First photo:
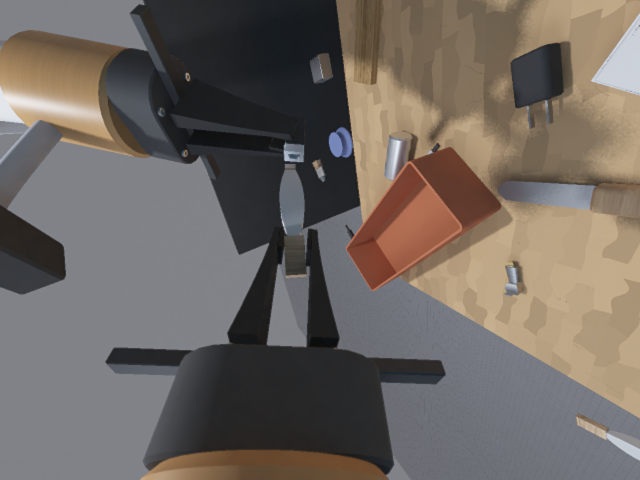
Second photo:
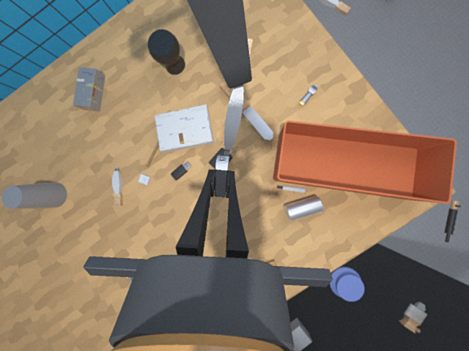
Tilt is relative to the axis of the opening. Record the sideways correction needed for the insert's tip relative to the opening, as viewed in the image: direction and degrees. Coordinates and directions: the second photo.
Right, 6°
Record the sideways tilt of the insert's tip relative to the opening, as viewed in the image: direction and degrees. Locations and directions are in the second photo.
Left, 6°
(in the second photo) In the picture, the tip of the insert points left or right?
left
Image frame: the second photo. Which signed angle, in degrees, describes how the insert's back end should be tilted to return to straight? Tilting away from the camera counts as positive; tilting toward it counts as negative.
-6°
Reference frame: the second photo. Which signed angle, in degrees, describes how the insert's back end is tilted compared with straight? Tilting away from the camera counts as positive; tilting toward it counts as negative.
+6°
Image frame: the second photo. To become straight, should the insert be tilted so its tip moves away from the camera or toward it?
It should be tilted so its tip moves away from the camera.
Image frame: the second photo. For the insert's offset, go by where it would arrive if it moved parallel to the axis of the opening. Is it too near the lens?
Yes
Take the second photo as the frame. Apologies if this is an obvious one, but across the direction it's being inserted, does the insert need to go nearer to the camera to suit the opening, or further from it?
further
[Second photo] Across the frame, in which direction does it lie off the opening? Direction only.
right
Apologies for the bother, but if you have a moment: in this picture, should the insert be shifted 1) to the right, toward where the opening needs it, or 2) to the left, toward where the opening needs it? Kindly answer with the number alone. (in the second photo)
2
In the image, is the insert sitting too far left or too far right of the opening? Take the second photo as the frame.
Right
